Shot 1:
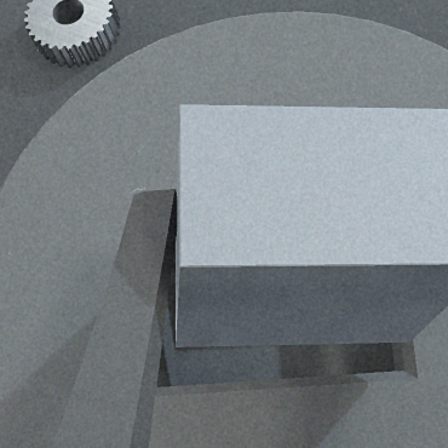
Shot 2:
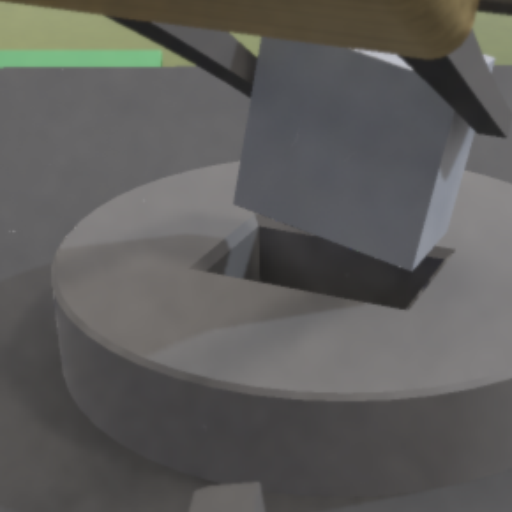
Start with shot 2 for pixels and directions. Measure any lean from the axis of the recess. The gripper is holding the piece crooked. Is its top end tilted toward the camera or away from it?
toward

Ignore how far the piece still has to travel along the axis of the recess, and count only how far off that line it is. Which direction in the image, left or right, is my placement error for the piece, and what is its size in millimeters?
Right, 3.6 mm

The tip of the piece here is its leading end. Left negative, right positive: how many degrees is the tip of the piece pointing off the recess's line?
-11°

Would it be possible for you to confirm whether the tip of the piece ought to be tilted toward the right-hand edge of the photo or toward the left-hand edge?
It ought to be tilted toward the right-hand edge.

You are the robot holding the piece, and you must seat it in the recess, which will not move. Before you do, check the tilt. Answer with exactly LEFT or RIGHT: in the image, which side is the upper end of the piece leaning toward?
RIGHT
